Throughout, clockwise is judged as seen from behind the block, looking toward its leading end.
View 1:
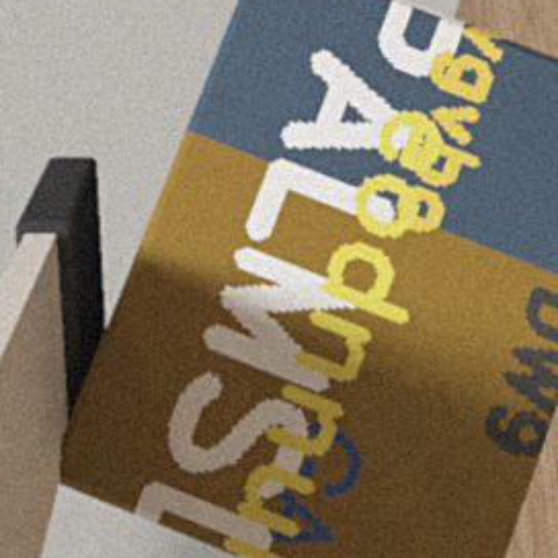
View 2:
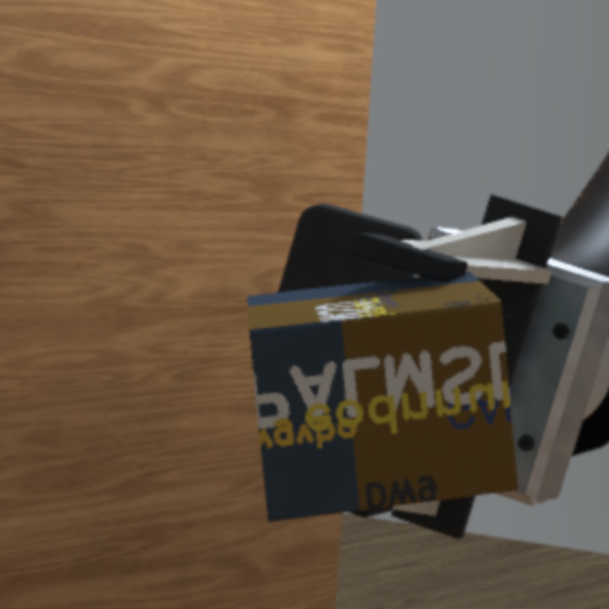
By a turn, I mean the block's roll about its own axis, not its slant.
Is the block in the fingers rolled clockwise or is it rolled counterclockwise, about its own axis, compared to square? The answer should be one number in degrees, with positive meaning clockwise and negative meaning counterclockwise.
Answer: 22.6
